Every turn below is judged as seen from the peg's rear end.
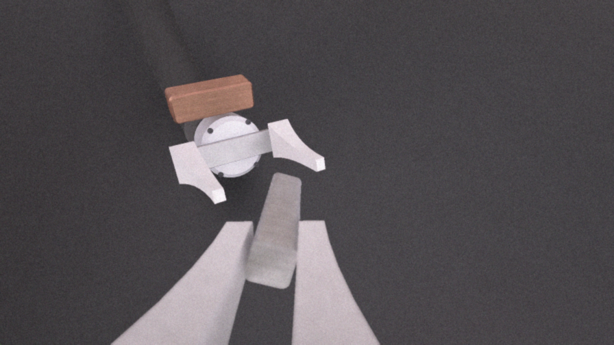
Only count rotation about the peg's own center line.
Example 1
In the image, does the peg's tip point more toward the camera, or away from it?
Away
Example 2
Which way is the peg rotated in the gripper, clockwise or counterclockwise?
Clockwise
